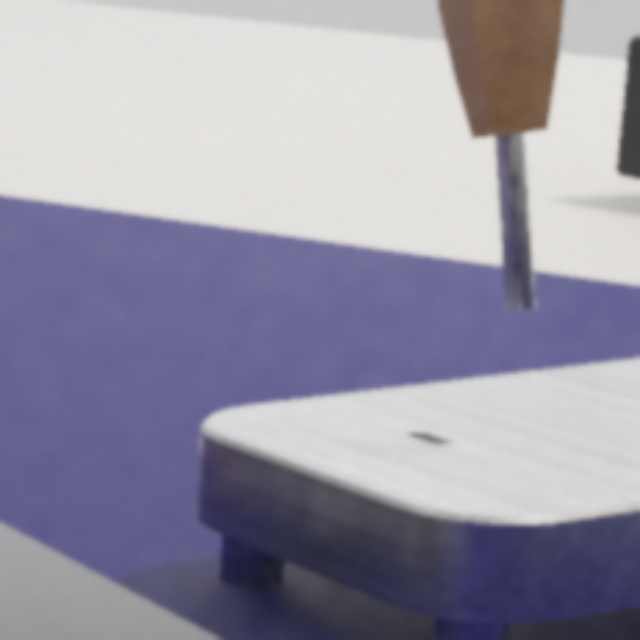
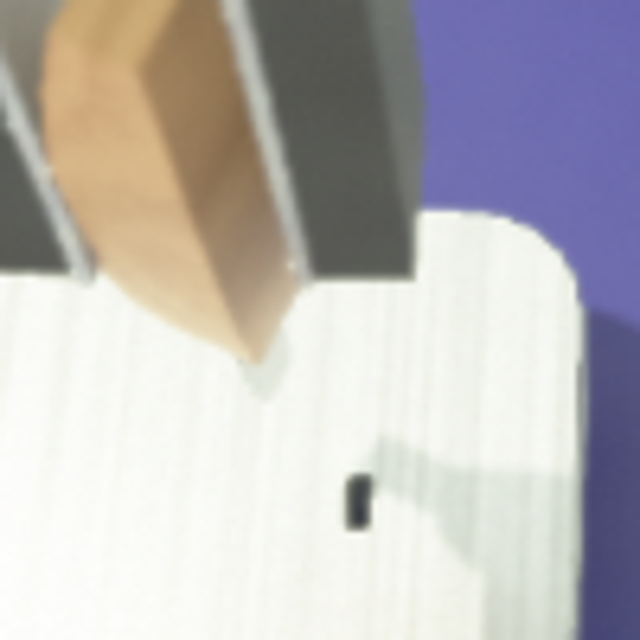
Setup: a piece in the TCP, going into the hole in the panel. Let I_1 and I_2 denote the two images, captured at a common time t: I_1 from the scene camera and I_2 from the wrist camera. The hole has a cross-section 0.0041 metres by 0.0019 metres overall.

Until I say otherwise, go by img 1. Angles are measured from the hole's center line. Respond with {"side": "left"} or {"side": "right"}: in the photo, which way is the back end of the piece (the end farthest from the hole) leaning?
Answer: {"side": "left"}

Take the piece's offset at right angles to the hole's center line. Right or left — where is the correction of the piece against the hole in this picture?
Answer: Left

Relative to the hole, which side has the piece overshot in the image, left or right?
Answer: Right

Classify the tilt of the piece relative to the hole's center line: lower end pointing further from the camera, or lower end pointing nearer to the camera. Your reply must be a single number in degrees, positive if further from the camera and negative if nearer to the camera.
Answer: -7.6

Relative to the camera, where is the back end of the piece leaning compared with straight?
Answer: Away from the camera

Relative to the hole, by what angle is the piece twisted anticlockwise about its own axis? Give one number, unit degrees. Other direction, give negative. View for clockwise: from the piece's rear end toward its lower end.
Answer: -23.0

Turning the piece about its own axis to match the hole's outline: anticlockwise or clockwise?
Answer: Anticlockwise

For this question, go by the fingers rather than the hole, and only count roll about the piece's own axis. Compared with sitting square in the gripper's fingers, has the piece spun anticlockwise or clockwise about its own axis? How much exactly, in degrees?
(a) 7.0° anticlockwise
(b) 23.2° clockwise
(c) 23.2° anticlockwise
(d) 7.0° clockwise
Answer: b
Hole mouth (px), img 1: (429,438)
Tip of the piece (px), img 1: (520,309)
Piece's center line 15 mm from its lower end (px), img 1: (507,102)
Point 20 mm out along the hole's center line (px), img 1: (451,170)
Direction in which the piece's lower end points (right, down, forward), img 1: [0.11, 0.98, 0.16]
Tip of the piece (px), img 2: (273,376)
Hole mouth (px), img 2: (357,502)
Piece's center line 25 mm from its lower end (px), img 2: (219,244)
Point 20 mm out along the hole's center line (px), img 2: (323,354)
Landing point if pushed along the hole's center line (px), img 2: (292,448)
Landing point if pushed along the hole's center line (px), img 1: (508,442)
